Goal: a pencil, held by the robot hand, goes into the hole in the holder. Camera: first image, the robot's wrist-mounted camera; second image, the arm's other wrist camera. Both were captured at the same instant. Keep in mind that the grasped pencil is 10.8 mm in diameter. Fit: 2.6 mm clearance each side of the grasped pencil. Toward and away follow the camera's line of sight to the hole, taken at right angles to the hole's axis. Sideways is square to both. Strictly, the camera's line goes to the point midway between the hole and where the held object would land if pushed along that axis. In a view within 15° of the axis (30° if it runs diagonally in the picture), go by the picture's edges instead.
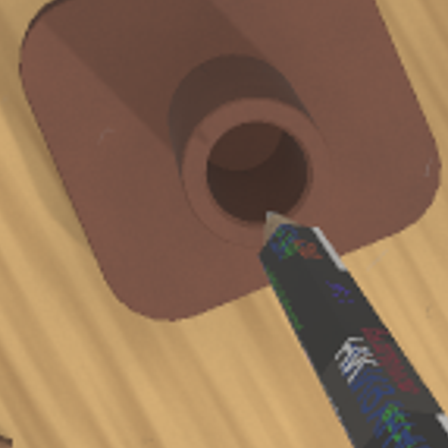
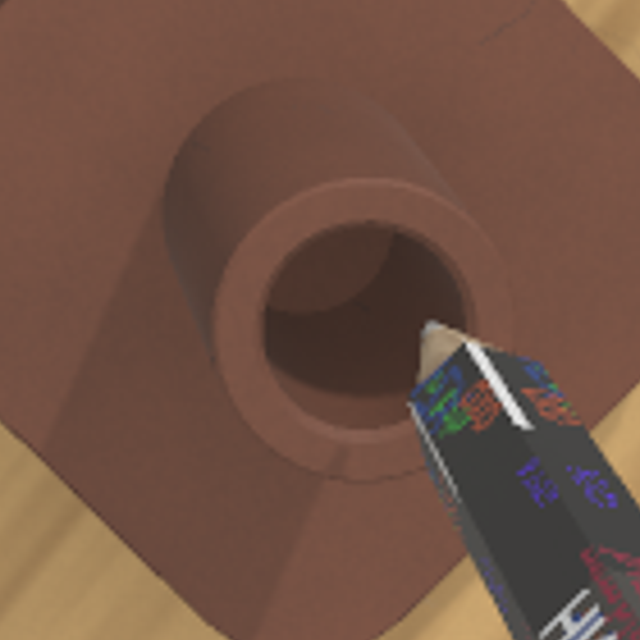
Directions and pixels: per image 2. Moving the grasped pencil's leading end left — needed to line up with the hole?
yes
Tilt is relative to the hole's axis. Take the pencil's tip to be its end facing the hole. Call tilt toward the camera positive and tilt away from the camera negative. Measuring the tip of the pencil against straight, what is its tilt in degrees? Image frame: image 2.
-3°
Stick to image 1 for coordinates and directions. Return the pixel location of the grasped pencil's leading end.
x=270, y=214
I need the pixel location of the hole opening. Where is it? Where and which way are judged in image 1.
x=257, y=173
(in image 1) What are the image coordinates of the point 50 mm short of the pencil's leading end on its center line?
x=352, y=355
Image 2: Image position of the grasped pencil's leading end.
x=431, y=328
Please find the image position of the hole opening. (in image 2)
x=366, y=331
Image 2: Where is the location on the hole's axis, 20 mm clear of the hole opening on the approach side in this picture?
x=424, y=433
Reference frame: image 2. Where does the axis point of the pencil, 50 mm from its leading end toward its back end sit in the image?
x=598, y=610
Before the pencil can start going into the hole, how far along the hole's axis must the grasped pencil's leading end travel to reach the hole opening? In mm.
6.6 mm
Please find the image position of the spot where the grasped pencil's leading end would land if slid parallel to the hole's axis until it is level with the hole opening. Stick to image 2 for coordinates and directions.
x=411, y=298
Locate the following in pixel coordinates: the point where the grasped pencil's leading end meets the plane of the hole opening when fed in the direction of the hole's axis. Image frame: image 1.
x=264, y=200
